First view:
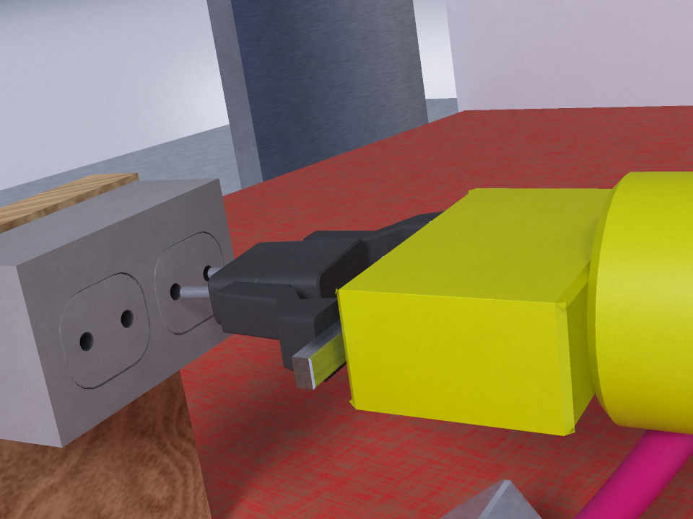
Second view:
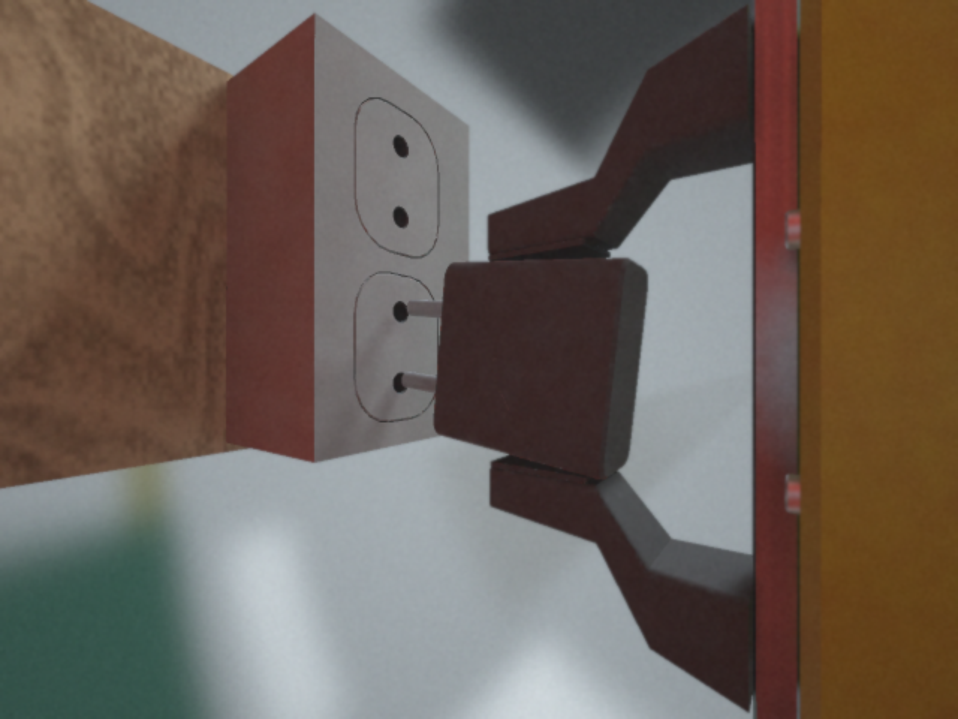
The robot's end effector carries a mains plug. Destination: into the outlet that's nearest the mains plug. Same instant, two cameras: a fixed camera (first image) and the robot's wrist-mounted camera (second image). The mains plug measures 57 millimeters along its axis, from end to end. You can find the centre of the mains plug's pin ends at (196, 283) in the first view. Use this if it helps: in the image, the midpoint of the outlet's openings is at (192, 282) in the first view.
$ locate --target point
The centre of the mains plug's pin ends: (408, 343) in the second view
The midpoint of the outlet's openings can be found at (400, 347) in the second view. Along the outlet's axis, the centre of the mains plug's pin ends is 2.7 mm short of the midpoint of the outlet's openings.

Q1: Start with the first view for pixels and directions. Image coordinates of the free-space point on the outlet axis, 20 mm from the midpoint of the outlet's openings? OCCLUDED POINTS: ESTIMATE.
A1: (238, 283)
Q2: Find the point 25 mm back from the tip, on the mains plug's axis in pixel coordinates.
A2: (259, 281)
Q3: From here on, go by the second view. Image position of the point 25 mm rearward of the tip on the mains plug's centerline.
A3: (486, 353)
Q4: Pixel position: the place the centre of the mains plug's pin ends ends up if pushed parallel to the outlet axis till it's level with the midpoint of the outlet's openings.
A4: (401, 343)
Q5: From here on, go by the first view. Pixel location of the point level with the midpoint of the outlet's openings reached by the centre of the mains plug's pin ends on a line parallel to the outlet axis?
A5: (190, 282)
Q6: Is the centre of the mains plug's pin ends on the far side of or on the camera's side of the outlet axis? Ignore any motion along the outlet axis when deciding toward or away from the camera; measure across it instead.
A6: camera's side
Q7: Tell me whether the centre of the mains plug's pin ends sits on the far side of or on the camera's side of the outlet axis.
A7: camera's side
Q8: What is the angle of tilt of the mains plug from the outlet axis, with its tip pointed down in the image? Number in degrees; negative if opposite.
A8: +3
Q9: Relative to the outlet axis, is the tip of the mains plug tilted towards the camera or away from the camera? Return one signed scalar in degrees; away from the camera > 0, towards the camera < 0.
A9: -6
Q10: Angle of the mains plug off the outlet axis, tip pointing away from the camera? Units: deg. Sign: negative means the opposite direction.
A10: -6
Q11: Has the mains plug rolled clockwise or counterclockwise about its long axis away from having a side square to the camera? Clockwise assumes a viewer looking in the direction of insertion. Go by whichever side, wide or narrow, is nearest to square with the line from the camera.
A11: counterclockwise
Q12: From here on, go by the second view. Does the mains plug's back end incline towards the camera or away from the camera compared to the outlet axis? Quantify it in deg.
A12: 0 degrees
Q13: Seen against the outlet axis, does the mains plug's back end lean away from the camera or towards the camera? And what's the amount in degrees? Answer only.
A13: 0 degrees
